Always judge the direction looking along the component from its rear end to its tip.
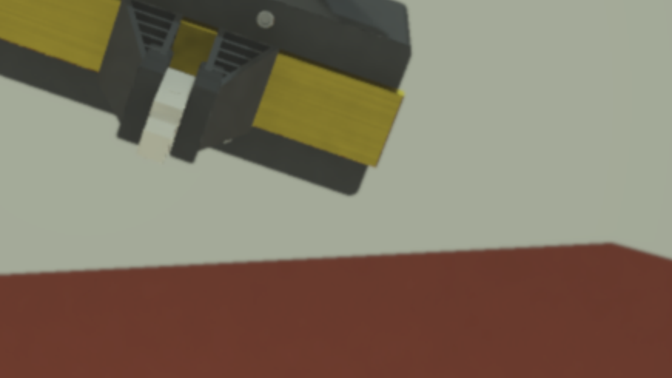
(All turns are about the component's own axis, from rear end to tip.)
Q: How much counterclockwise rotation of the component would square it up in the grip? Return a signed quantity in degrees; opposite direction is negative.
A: 0
